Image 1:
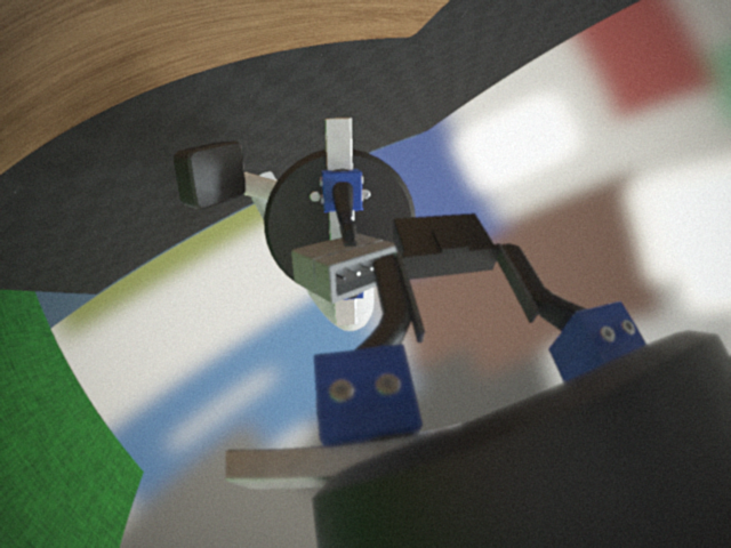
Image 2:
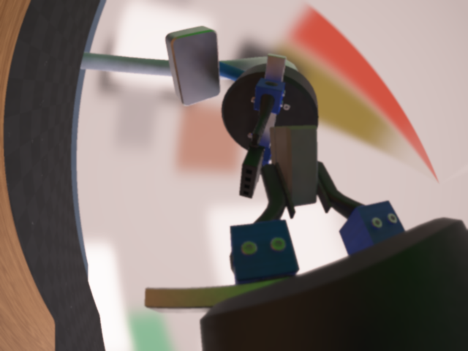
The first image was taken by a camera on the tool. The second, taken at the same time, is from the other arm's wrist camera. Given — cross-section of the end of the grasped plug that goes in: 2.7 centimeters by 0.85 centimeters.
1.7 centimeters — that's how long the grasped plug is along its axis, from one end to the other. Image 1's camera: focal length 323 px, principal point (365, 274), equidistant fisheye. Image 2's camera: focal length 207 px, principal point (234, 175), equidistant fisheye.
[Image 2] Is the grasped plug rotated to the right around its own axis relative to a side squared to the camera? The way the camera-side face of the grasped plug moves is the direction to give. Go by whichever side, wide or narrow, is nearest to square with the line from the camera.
No
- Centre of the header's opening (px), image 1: (368, 272)

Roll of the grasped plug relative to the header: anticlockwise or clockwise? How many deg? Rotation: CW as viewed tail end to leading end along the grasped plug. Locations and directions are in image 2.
Anticlockwise, 11°
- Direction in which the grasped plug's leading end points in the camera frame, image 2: [-0.31, 0.69, -0.66]
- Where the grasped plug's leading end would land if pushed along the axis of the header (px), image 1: (398, 218)
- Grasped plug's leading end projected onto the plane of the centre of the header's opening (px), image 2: (252, 191)
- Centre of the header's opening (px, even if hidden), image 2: (283, 158)
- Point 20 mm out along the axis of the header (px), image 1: (415, 290)
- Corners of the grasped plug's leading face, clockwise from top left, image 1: (393, 217), (476, 212), (470, 232), (392, 239)

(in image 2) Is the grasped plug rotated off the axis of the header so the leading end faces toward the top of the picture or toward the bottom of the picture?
Down

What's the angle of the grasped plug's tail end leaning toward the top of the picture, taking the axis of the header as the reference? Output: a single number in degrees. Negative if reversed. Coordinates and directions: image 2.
32
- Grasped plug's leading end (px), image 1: (434, 225)
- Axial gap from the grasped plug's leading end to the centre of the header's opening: 0.0155 m

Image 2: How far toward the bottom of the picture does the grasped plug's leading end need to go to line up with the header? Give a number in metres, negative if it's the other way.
-0.0155

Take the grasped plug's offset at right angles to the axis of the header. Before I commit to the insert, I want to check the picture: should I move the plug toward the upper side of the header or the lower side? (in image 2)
Move it toward the upper side in the picture.
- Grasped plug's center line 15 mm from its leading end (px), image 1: (449, 258)
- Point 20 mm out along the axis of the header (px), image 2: (272, 154)
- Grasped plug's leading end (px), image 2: (247, 183)
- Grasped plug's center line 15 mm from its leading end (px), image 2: (253, 165)

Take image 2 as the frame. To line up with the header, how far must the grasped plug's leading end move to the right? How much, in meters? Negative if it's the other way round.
0.0151
